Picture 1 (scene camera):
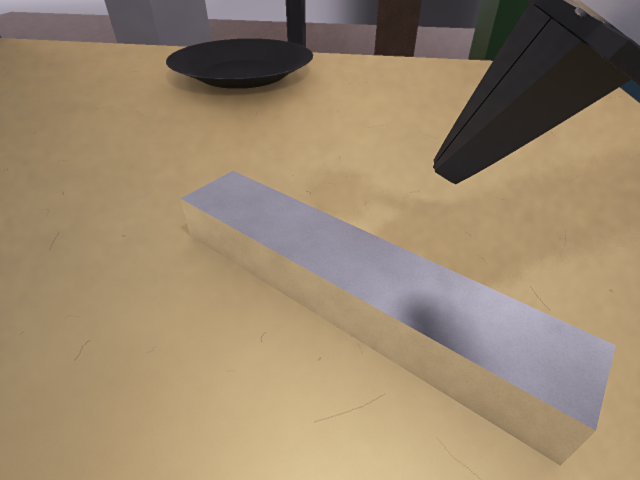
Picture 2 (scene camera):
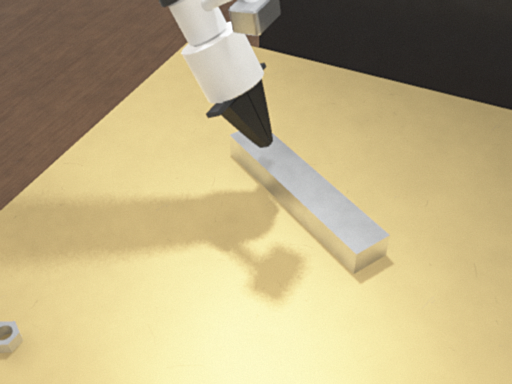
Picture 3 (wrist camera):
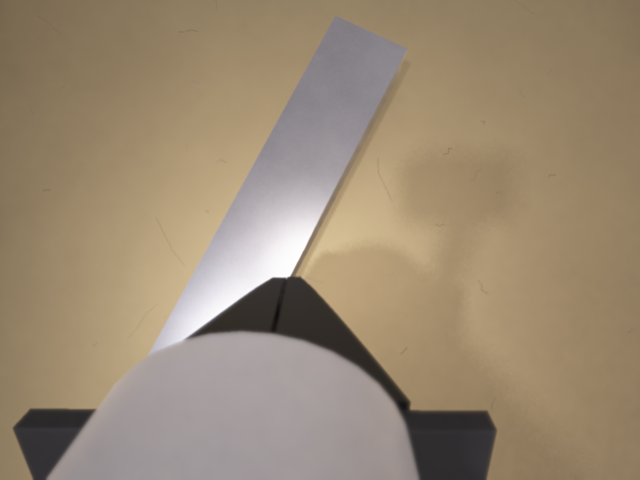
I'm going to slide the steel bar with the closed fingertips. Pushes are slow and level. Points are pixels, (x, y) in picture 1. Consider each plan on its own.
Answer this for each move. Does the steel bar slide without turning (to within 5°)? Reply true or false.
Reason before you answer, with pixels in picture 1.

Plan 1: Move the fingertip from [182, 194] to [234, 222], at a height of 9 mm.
Center of mass: [351, 277]
The line of the push goes through the center of mass.
That leaves almost no lever to turn it.
Answer: true

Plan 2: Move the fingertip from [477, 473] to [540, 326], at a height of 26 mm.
Center of mass: [351, 277]
Looking along the push, its line passes 90 mm right of the center of mass.
Pushing on the right turns it counterclockwise.
Answer: false

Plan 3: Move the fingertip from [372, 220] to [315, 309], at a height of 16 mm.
Center of mass: [351, 277]
Looking along the push, its line passes 8 mm right of the center of mass.
Pushing on the right turns it counterclockwise.
Answer: false
